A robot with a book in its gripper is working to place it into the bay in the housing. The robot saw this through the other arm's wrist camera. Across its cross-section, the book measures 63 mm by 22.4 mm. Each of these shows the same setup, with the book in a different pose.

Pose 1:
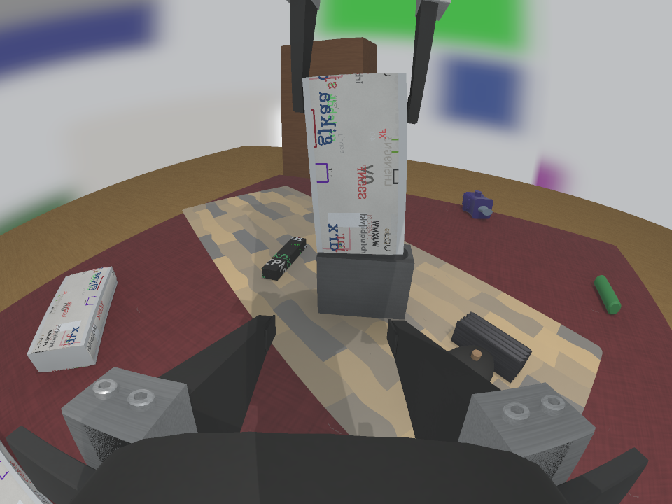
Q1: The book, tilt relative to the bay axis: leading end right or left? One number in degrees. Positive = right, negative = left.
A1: +4
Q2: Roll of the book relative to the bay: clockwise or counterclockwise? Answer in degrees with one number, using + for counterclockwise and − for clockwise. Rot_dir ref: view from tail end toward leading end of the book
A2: -2
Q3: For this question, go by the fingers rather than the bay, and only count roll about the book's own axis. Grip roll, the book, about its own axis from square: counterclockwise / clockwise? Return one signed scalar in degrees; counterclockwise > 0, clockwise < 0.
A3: 0
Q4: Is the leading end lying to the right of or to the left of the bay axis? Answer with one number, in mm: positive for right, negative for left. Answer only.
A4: -4.6
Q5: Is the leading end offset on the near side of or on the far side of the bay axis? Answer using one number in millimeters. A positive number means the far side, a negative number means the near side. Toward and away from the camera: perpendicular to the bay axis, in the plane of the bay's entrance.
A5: -0.9

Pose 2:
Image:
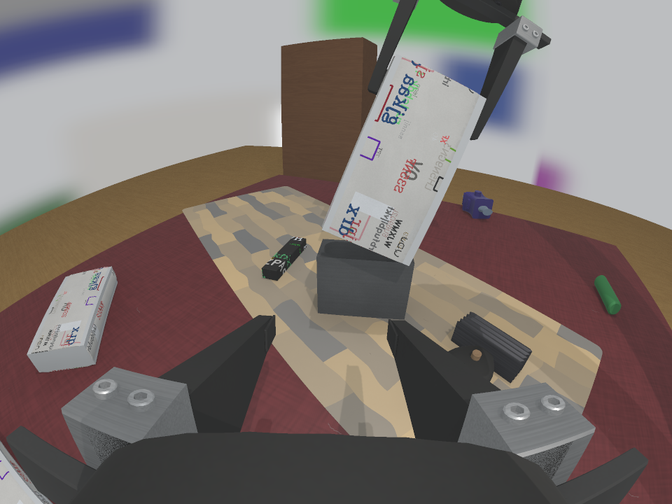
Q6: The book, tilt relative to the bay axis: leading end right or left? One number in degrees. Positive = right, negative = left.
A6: -20
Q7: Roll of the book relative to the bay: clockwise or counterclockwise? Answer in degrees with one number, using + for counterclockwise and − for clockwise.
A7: 0
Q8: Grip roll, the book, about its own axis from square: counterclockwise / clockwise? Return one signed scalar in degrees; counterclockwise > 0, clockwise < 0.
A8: 0
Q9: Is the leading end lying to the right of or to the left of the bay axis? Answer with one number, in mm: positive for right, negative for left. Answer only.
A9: -0.8
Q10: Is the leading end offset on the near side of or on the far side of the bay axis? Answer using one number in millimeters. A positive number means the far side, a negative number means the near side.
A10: -17.3
